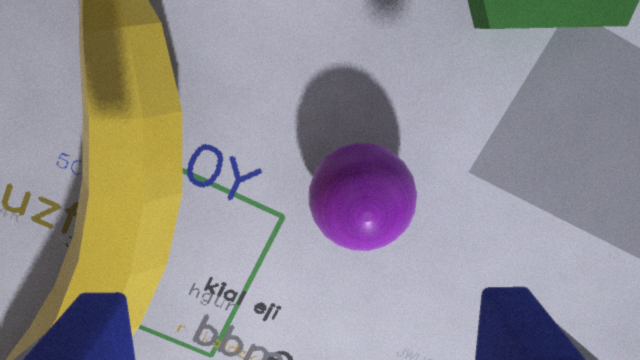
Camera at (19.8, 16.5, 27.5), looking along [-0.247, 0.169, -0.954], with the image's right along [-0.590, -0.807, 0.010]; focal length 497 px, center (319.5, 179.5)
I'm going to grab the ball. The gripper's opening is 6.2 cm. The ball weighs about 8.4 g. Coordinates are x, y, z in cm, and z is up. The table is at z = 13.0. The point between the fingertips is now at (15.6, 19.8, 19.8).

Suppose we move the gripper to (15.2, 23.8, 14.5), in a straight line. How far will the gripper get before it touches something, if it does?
About 5.6 cm
